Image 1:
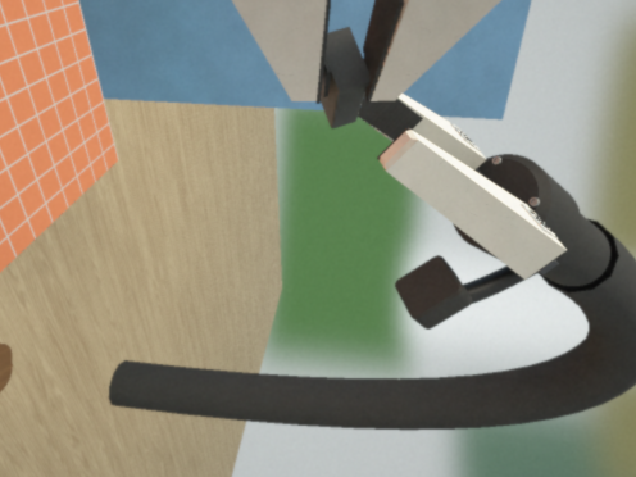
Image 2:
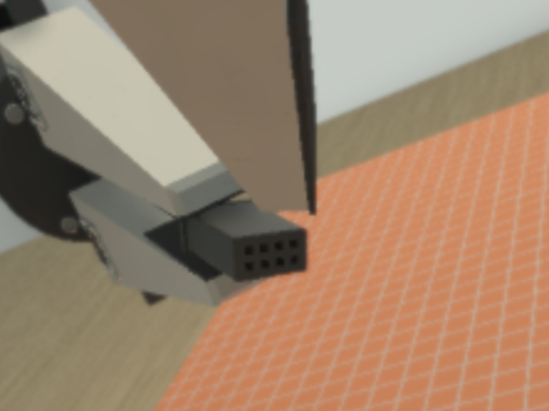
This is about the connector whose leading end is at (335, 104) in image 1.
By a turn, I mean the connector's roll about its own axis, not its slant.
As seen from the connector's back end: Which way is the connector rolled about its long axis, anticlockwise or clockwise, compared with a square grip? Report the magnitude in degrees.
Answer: Anticlockwise, 18°
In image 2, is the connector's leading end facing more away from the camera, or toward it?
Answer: Toward
